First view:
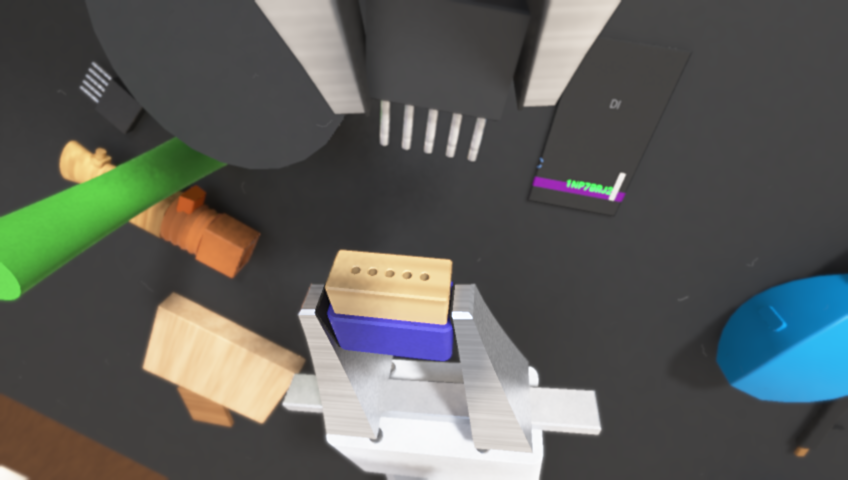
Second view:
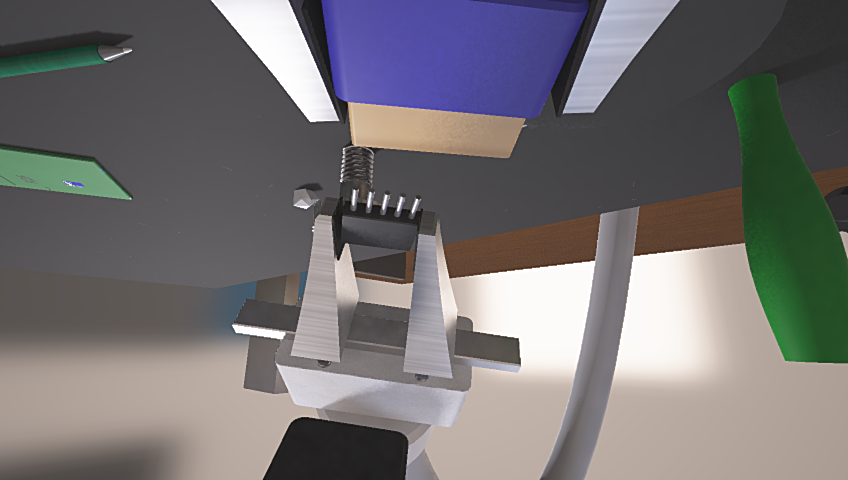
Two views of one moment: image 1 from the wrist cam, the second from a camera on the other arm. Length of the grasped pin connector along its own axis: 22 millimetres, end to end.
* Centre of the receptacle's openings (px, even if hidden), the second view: (432, 129)
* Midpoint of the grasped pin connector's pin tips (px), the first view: (428, 150)
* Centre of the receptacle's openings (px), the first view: (389, 272)
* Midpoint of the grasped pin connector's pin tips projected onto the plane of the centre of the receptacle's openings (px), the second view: (388, 100)
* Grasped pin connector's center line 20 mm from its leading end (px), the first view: (447, 11)
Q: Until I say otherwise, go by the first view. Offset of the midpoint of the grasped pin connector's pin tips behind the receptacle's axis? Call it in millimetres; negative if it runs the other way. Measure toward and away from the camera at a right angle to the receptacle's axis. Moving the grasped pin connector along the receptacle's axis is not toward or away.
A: +4.0
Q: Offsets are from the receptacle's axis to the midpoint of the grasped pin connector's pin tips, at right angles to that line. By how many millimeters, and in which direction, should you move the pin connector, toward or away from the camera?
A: 4.0 mm toward the camera
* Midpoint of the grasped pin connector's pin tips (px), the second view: (387, 192)
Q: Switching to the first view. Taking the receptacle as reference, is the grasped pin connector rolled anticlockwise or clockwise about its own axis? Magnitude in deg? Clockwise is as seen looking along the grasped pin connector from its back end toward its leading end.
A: 0.0°
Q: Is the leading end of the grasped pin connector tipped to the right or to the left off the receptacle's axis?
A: Left
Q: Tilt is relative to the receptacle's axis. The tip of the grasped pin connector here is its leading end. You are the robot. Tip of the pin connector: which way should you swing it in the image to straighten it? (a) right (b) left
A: a
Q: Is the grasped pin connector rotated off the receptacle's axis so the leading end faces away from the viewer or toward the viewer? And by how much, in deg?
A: Away, 2.3°
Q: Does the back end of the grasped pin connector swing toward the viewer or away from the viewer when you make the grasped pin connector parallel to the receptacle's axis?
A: Away
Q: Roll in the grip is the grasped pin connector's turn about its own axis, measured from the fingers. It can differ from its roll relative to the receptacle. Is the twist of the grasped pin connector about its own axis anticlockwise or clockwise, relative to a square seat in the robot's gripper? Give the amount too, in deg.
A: Clockwise, 6.7°
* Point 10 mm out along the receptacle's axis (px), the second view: (426, 170)
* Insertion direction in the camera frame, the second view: [0.10, -0.49, -0.86]
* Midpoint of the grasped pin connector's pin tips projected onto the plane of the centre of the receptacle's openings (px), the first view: (429, 253)
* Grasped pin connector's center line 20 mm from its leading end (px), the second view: (377, 236)
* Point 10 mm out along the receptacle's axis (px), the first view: (384, 239)
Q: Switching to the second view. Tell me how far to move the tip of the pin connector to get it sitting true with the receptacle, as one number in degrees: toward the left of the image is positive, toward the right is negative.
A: 7.6°
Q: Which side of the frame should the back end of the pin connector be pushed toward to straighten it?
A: Right
